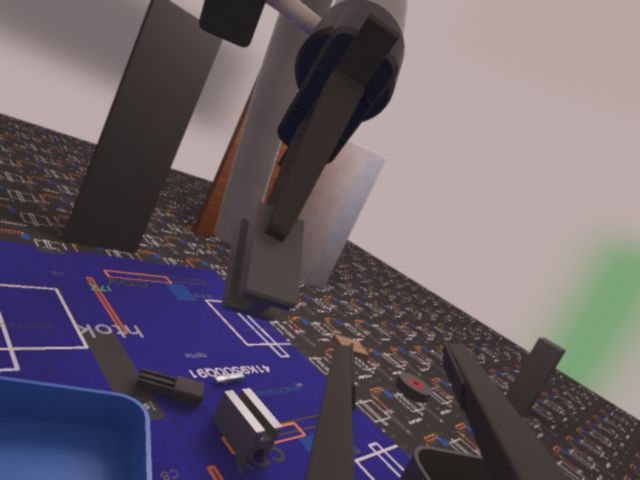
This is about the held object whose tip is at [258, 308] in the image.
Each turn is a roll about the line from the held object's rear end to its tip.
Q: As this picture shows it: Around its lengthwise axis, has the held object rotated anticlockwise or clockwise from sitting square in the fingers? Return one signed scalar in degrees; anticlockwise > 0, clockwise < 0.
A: -8

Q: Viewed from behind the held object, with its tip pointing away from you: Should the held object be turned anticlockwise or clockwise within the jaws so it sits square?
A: clockwise

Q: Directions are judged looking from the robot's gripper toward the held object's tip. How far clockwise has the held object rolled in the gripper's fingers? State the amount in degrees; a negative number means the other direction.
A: -8

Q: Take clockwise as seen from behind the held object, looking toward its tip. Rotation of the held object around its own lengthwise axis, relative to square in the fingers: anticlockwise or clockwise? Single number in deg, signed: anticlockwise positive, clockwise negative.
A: 8
